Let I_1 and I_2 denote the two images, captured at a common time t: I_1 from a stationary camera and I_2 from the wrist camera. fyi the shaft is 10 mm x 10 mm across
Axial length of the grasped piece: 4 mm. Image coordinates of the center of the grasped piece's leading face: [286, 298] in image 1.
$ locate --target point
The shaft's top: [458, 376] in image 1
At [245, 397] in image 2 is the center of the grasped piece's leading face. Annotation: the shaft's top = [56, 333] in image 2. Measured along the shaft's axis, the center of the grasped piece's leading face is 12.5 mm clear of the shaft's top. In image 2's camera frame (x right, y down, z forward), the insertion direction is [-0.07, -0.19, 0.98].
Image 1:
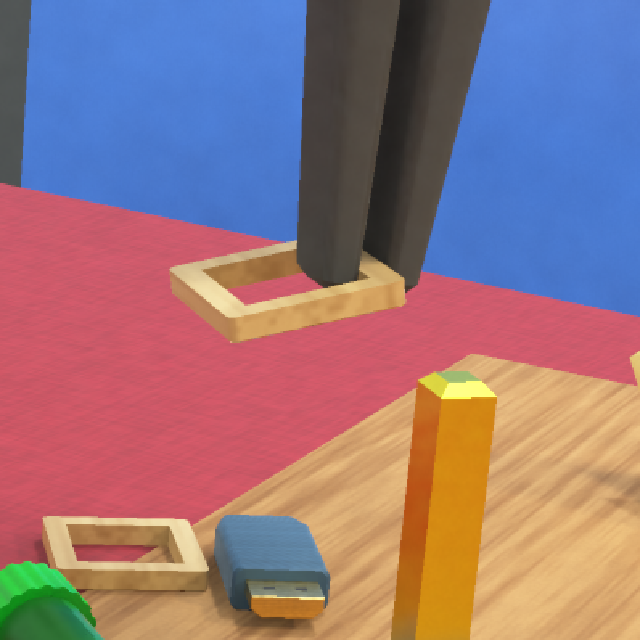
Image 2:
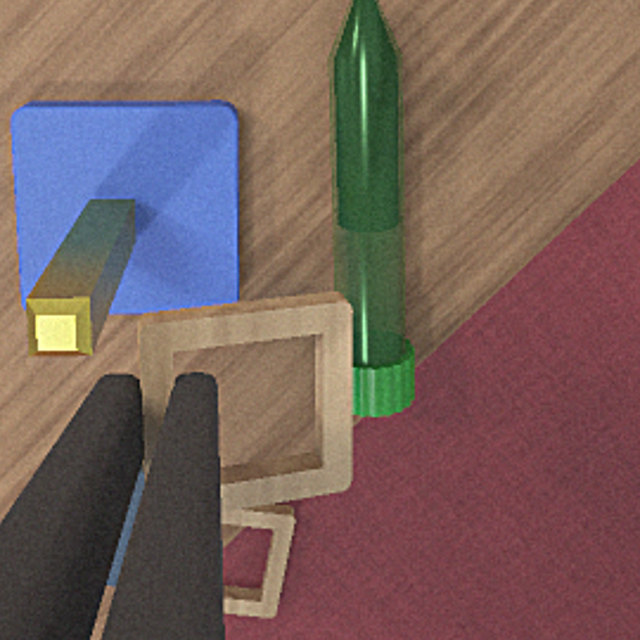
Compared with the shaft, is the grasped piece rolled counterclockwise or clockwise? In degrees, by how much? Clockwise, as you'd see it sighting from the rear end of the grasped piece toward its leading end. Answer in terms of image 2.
Counterclockwise, 1°
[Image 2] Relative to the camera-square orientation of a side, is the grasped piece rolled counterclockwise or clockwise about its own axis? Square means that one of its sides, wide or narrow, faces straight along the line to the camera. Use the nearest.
Clockwise
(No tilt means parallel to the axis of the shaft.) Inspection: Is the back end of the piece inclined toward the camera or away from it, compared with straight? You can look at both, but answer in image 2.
The back end is inclined 3° toward the camera.
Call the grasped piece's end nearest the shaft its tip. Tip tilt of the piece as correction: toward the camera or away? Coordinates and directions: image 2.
As correction, the tip should be tilted 3° toward the camera.
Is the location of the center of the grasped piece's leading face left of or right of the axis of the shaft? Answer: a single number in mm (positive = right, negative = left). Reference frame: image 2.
29.9
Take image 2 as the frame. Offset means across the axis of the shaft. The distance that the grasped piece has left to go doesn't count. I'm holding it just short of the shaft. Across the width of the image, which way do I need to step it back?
To the left.
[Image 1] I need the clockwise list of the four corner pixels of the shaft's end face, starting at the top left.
[434, 372], [467, 371], [482, 381], [449, 382]
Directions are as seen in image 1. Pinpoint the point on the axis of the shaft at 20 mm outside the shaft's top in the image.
[471, 259]
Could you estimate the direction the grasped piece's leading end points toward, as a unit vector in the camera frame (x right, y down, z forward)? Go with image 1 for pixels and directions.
[0.12, 0.92, 0.37]
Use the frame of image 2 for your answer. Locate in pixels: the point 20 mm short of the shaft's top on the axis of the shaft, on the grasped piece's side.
[22, 399]
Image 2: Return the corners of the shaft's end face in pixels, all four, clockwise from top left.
[36, 315], [74, 315], [76, 350], [38, 351]
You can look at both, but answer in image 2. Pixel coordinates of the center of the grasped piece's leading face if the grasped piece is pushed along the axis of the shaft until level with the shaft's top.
[245, 356]
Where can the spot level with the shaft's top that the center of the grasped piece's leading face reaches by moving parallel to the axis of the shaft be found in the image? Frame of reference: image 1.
[280, 372]
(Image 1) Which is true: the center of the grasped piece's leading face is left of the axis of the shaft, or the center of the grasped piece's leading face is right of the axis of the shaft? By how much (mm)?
Left, 29.0 mm
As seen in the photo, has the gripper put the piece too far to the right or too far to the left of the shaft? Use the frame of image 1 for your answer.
It has put it too far to the left.
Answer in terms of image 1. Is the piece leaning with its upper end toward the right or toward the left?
Its upper end is leaning toward the left.
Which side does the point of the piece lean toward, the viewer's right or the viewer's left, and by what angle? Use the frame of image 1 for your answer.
The viewer's right, 10°
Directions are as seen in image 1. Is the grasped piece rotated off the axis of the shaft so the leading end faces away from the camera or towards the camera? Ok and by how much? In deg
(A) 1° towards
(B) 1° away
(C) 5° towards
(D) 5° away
D
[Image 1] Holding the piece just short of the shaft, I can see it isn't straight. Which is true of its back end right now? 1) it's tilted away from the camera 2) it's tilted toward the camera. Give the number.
2
